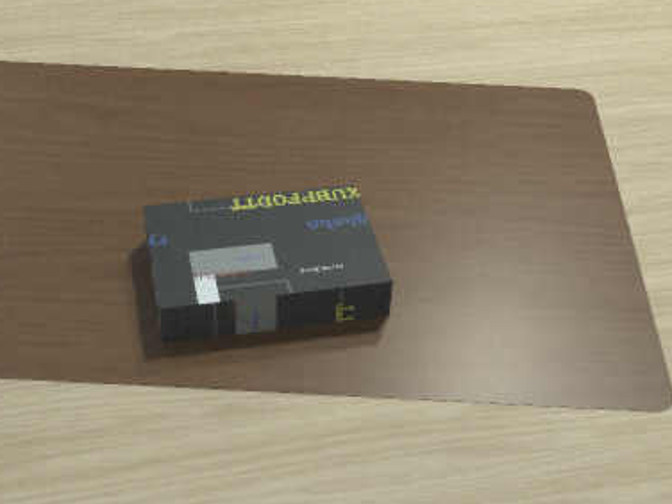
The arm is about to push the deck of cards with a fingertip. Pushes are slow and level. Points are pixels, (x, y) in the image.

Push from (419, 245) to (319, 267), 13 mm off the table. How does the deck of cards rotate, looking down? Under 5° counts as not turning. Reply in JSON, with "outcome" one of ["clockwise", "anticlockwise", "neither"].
{"outcome": "clockwise"}
